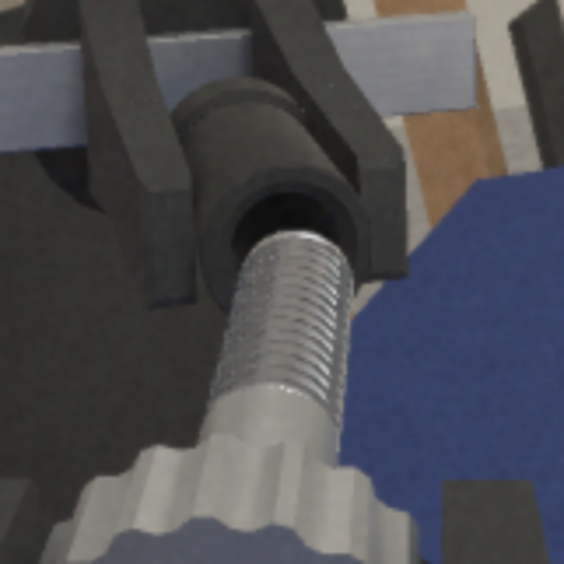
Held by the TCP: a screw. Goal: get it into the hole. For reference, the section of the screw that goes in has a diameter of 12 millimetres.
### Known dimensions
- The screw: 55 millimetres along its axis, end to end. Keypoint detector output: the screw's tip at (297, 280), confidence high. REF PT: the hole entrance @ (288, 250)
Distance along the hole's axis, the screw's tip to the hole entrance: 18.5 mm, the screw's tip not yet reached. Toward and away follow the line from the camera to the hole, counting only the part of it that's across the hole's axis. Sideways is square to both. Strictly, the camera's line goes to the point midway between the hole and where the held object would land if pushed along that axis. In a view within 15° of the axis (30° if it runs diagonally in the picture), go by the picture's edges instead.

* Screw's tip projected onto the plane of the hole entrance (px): (267, 226)
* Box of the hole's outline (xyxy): [233, 196, 342, 304]
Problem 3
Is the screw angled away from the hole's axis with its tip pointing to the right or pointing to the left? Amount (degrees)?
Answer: Right, 18°
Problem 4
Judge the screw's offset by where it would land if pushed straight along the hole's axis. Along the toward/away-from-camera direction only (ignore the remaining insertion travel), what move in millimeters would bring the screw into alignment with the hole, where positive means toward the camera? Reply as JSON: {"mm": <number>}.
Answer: {"mm": -4}
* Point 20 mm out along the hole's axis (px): (323, 312)
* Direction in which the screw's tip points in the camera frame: [0.03, -0.26, 0.96]
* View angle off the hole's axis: 21°
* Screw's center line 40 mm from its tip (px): (251, 547)
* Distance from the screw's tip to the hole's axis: 4 mm
